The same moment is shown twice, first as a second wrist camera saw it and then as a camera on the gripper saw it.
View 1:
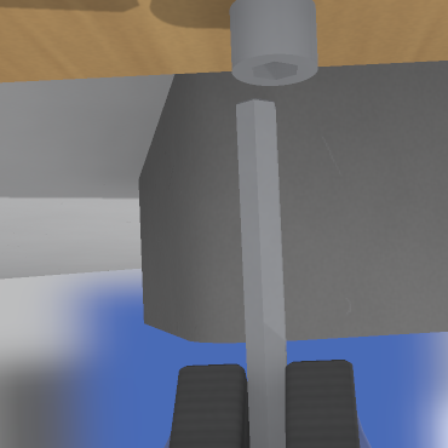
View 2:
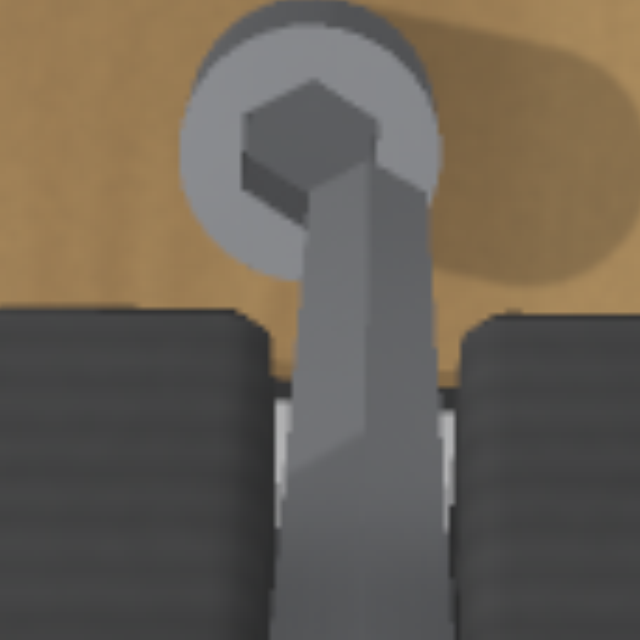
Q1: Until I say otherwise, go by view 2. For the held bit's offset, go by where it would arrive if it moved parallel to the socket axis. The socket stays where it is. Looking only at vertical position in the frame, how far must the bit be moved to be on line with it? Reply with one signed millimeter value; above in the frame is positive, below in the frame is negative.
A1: +1.5 mm
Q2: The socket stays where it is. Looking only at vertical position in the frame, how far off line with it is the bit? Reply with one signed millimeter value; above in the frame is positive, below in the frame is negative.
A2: -1.5 mm
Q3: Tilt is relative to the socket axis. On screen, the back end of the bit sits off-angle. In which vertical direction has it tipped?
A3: Down
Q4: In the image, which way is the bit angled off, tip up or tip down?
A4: Tip up
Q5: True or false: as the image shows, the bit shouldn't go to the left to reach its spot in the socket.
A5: False
